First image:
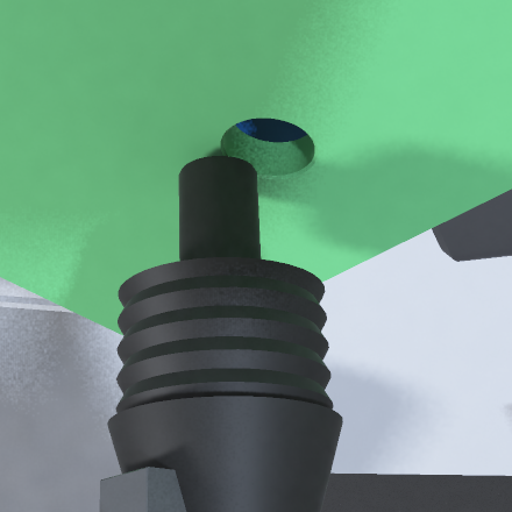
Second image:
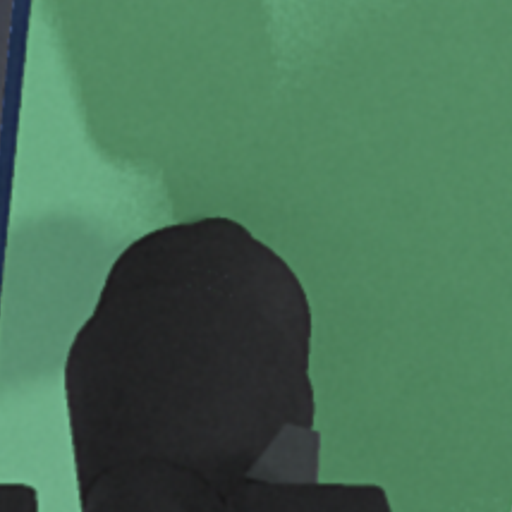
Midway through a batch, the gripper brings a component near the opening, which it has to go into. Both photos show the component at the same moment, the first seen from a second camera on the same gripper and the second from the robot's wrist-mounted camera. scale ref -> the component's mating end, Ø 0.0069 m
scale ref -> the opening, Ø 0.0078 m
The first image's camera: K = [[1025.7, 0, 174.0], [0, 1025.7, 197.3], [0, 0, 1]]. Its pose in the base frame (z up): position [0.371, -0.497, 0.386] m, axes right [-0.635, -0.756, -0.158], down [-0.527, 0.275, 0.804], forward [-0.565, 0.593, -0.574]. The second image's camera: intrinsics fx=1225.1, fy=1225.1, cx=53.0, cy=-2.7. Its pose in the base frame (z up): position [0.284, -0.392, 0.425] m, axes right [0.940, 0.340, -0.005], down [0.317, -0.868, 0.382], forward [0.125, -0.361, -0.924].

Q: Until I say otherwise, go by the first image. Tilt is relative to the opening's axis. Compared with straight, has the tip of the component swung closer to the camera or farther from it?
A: closer
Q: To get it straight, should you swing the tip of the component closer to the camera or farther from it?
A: farther
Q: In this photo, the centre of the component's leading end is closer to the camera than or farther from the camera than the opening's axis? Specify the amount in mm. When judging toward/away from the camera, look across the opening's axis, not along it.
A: 3.1 mm farther
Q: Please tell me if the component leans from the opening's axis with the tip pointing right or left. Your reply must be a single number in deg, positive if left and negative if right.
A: 9.7
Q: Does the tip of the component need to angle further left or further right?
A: Further right
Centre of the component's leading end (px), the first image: (217, 172)
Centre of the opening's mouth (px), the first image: (268, 149)
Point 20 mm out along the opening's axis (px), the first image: (240, 359)
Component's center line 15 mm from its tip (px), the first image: (222, 337)
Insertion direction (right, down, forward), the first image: [0.16, -0.80, 0.57]
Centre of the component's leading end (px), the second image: (219, 249)
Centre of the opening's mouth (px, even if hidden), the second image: (192, 285)
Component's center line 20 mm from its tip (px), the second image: (190, 379)
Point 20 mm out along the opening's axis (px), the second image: (218, 441)
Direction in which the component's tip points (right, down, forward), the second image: [0.24, -0.30, 0.92]
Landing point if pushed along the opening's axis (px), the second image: (218, 243)
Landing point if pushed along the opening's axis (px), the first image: (219, 164)
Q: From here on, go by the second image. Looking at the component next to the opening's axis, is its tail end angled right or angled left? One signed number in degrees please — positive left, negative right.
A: 12.2
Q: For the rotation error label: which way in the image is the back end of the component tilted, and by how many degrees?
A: Left, 12.2°
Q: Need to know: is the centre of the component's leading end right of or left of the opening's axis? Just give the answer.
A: Right
